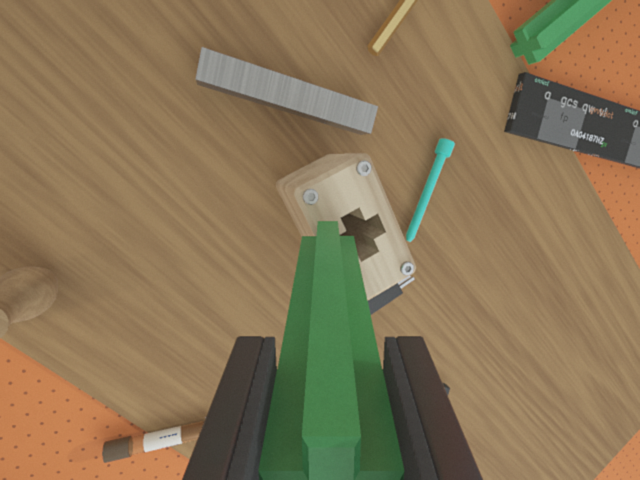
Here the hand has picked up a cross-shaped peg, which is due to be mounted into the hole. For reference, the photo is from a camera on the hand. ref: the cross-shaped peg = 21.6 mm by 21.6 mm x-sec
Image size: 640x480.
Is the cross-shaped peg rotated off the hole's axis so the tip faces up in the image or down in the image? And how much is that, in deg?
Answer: up, 7°
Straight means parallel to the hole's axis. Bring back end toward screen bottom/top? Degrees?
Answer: Toward screen top, 7°
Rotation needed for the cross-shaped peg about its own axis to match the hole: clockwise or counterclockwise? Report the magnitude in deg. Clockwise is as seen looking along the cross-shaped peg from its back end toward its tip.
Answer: counterclockwise, 25°
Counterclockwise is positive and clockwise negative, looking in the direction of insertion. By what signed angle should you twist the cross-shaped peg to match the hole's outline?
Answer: +25°
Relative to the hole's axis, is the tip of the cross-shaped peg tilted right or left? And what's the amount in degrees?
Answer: right, 16°
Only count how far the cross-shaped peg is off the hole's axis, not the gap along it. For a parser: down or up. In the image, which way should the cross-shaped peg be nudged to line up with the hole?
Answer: up
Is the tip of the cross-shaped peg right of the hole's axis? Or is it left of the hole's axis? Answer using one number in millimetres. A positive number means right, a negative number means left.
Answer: -15.9
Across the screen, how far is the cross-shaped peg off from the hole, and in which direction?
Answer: 15.9 mm to the left
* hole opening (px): (360, 235)
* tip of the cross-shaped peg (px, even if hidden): (327, 244)
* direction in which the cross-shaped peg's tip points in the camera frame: [0.01, -0.32, 0.95]
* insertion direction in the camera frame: [-0.27, -0.20, 0.94]
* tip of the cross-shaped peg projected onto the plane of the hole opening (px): (325, 243)
